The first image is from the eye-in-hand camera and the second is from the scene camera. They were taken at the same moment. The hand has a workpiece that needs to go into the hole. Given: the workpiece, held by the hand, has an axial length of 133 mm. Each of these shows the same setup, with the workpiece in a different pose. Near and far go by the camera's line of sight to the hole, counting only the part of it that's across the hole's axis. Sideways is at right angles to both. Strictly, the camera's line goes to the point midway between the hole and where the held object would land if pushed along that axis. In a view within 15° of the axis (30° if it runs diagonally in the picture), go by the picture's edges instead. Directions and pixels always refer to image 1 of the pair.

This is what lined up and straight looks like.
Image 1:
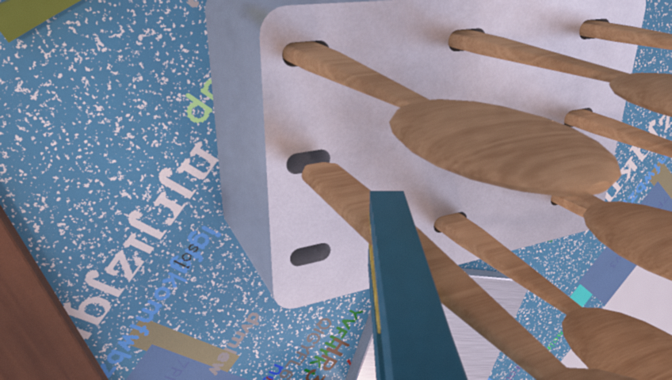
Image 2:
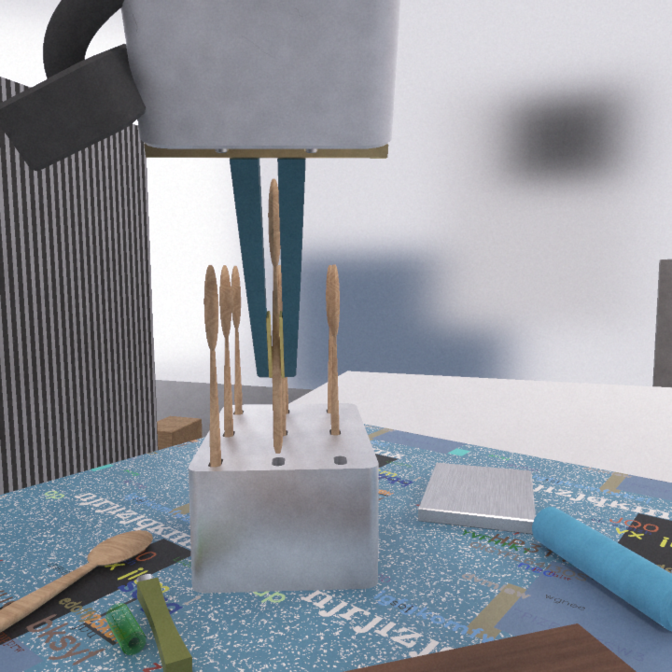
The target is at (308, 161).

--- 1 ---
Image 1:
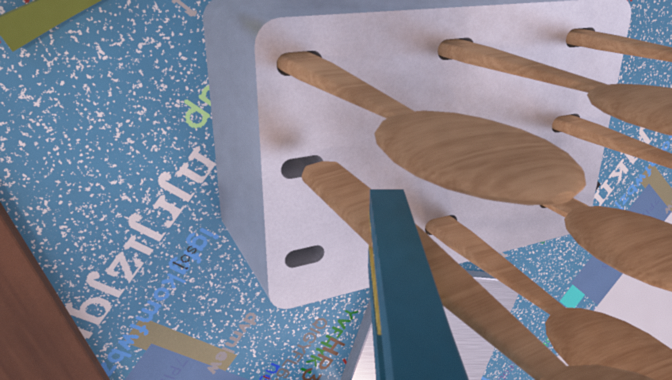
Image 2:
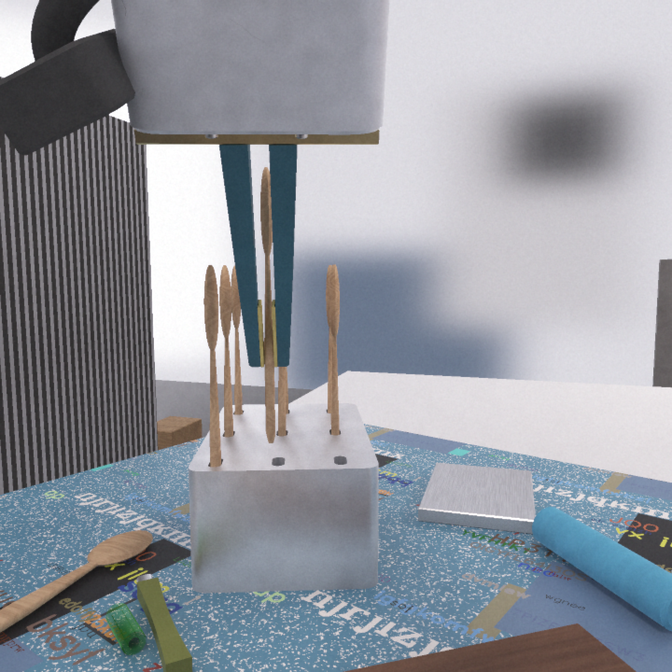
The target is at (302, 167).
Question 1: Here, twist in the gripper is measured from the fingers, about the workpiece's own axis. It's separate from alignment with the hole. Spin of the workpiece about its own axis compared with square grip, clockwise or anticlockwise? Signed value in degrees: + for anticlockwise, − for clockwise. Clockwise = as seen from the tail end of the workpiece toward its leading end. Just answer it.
7
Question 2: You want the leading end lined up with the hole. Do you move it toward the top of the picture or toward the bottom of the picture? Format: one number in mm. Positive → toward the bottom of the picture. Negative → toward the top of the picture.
3.6
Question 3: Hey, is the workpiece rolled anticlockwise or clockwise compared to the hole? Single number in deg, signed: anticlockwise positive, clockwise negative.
7
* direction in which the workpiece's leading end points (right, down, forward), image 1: [-0.42, -0.37, 0.83]

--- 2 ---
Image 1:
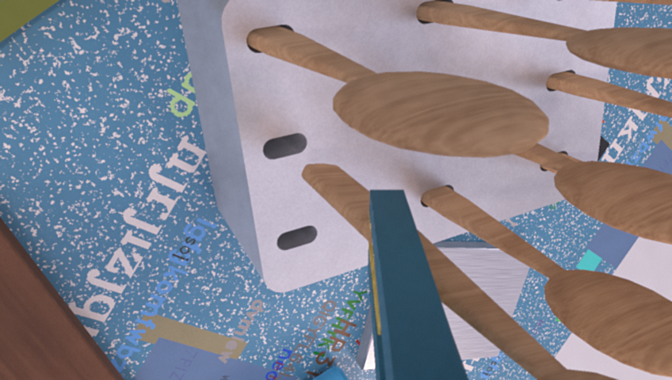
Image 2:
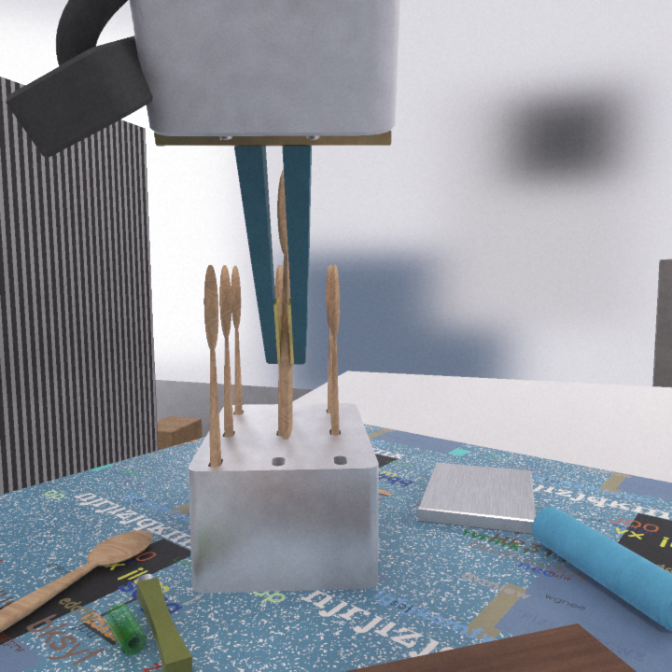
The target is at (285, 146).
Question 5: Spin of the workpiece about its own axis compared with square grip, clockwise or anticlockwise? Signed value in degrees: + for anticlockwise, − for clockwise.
-6
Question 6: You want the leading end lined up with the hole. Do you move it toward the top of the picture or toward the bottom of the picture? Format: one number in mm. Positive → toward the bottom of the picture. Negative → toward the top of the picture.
-3.8
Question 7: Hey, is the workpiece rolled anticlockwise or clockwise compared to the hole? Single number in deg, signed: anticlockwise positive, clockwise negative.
-11
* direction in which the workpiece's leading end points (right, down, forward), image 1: [-0.42, -0.37, 0.83]

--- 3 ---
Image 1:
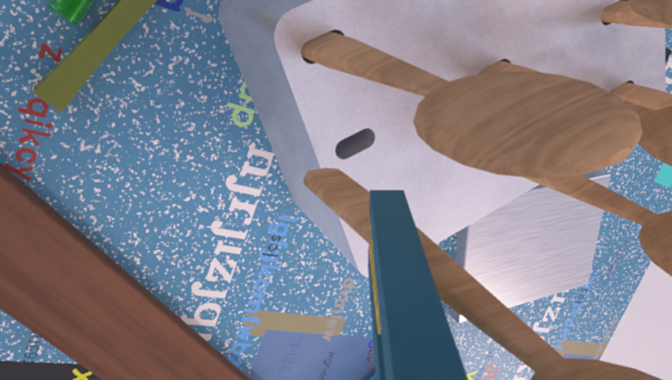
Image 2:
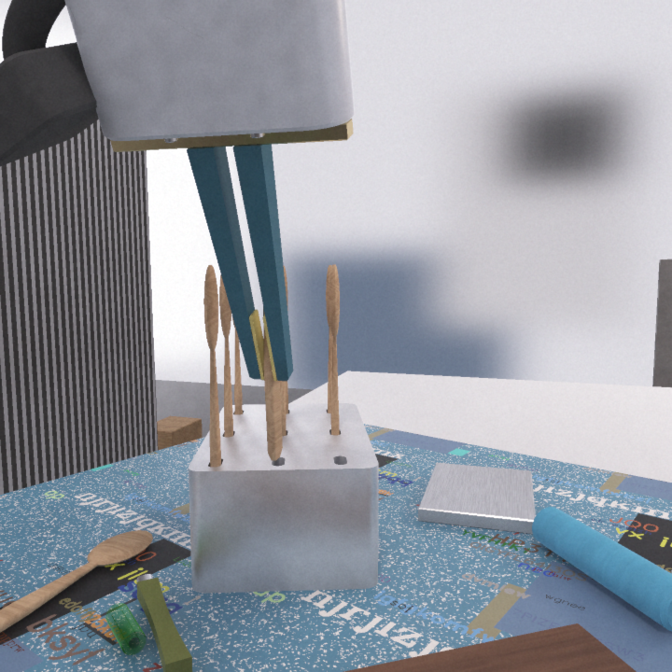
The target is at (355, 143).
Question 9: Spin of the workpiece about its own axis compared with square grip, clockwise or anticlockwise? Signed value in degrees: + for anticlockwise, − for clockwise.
0
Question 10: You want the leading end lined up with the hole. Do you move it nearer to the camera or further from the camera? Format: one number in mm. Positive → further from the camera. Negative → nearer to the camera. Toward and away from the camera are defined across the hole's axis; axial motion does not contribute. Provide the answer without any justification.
8.4
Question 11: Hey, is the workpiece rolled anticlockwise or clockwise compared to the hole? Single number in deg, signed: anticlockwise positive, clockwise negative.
-19
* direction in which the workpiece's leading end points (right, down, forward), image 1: [-0.40, -0.33, 0.85]

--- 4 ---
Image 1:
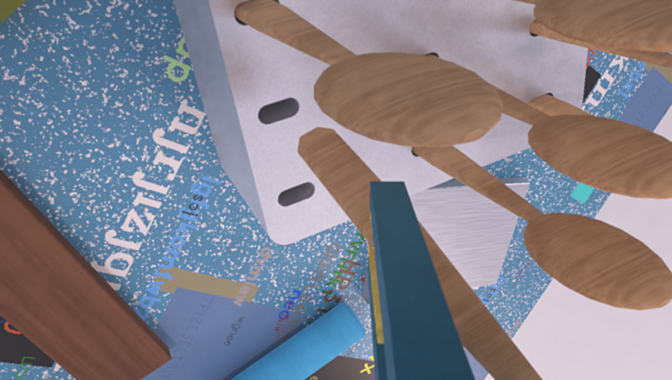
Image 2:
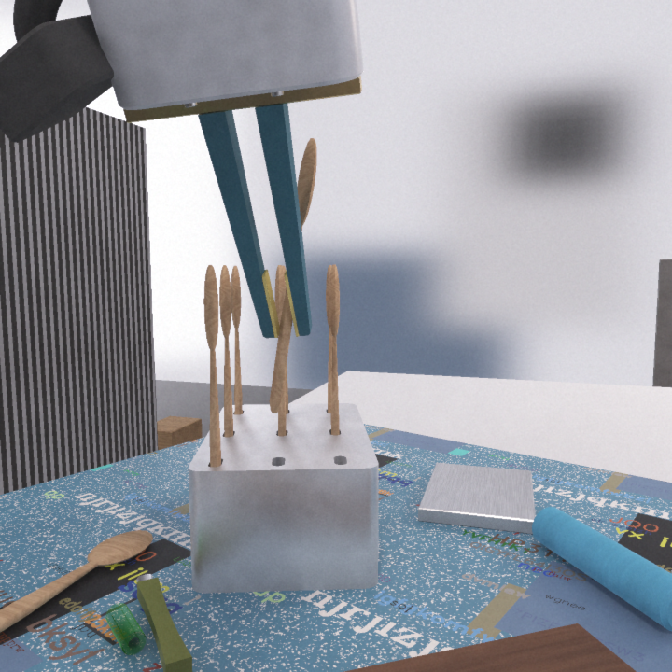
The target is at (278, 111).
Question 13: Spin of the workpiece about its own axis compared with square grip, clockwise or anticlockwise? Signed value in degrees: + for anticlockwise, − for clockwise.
24
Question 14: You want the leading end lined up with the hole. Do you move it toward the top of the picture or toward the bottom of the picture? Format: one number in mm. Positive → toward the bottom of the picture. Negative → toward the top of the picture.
1.9
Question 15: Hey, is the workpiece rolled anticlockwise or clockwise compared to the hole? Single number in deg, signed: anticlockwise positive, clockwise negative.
13
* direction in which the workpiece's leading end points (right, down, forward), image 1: [-0.45, -0.56, 0.70]
